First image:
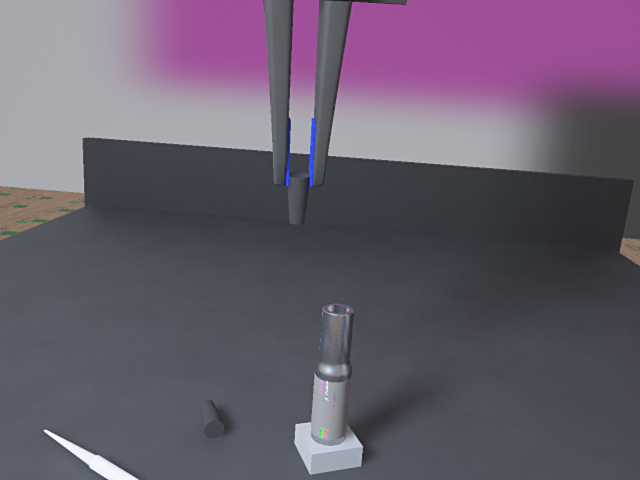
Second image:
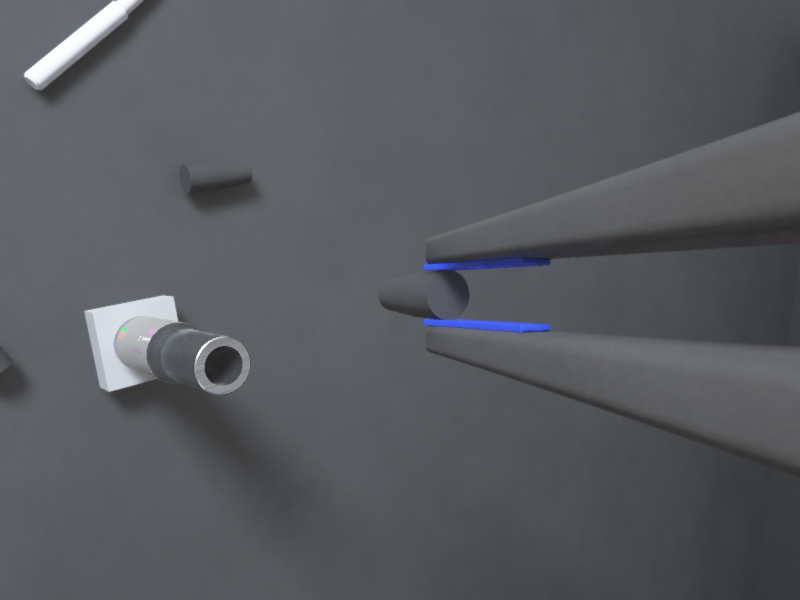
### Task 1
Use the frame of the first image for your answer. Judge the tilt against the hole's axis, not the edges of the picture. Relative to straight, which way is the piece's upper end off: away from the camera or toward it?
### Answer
Its upper end is off toward the camera.
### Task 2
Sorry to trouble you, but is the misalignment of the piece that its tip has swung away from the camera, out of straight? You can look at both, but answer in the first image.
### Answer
Yes
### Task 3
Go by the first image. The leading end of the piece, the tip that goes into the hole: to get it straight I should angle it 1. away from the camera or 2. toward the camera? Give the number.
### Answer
2
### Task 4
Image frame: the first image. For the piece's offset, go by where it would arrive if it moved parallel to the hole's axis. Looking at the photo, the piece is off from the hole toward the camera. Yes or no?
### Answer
No
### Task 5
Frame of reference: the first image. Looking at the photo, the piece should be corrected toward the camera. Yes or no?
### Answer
Yes
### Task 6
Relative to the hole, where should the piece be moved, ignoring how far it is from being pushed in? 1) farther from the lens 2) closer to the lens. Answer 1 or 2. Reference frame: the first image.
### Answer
2
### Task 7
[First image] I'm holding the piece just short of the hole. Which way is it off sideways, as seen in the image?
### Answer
Left.
